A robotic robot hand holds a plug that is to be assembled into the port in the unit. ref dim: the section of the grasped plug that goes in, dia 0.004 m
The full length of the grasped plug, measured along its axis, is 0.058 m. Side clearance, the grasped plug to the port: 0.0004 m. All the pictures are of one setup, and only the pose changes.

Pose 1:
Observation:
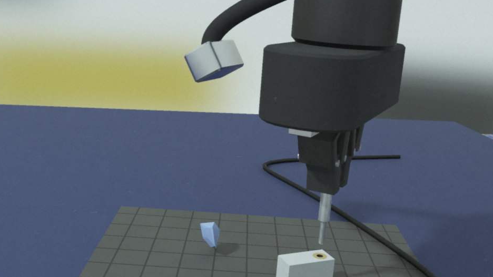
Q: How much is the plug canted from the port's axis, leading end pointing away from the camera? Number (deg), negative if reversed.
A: 0
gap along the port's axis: 10 mm

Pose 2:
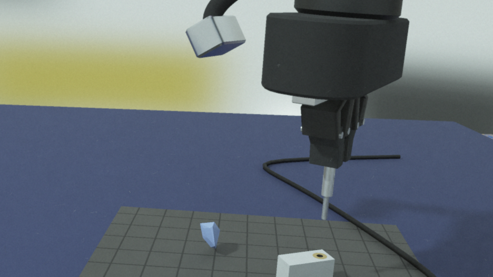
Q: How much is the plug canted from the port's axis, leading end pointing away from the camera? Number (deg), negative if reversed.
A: 0
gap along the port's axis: 28 mm

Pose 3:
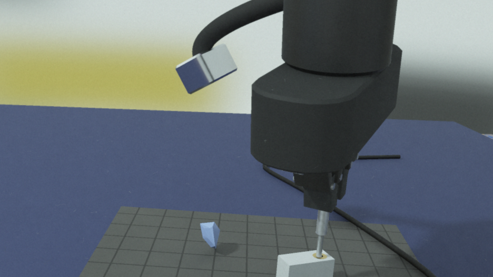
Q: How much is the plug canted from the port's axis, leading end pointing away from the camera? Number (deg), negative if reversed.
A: 0
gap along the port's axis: 0 mm

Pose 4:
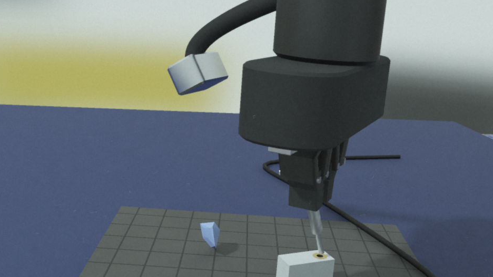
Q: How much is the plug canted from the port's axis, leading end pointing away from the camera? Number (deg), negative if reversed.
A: 10
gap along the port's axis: 2 mm

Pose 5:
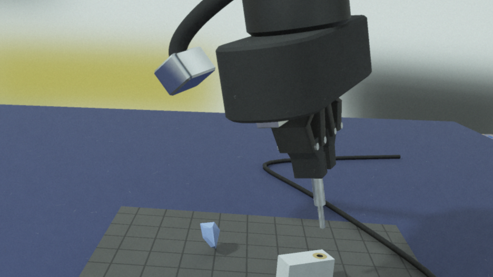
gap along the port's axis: 21 mm

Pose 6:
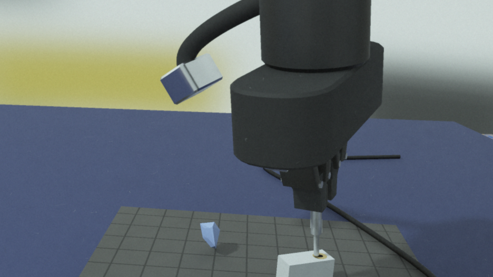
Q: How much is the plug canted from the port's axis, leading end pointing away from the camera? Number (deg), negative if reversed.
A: 7
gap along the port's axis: 1 mm

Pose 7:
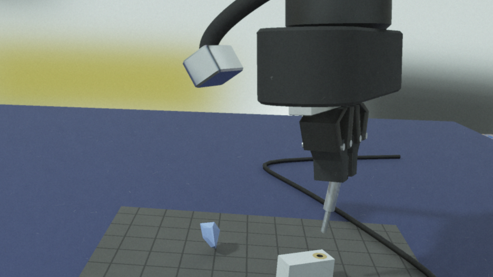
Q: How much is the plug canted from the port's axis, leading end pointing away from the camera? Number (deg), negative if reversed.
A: 5
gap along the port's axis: 20 mm

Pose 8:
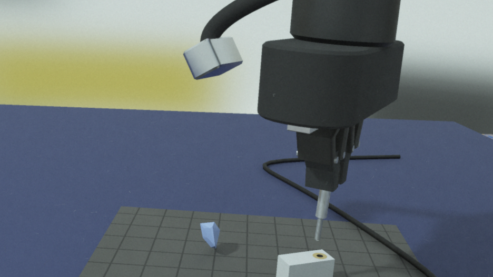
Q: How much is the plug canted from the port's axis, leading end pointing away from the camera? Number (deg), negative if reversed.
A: 1
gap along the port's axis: 12 mm
